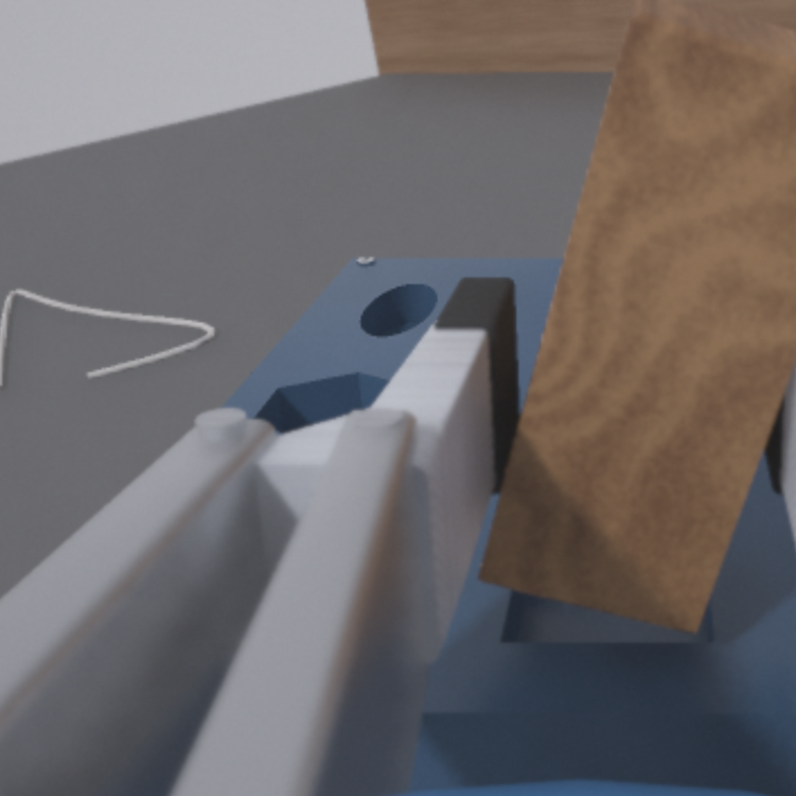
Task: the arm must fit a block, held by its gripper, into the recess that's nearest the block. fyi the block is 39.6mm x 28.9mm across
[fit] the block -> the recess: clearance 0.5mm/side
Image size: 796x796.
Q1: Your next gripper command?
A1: Tilt the block's tail end 16 degrees left, pivoting on its tip. Shift the block 0.3 cm right and 1.0 cm to the far side. Then push it straight in.
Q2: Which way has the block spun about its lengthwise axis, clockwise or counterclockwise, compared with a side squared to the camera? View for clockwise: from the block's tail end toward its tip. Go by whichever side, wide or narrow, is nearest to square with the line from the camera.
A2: Counterclockwise
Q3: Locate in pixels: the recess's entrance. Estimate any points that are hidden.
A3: (612, 563)
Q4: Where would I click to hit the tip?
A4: (594, 530)
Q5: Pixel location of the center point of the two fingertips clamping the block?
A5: (639, 357)
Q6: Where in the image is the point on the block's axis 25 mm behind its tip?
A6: (641, 377)
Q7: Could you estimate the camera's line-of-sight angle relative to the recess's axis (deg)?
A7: 58 degrees
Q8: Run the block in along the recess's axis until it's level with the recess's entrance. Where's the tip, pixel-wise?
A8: (595, 600)
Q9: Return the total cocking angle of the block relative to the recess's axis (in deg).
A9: 16 degrees
